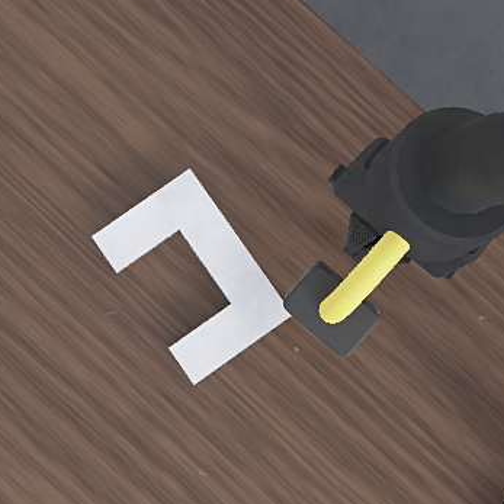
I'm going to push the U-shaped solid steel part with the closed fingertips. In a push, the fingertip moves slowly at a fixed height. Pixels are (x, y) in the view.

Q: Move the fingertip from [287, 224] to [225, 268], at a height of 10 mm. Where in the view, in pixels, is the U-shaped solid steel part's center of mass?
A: [200, 269]

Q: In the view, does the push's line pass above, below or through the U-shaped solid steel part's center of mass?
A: Below it

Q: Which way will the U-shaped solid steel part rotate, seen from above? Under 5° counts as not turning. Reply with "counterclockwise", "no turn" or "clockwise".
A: clockwise
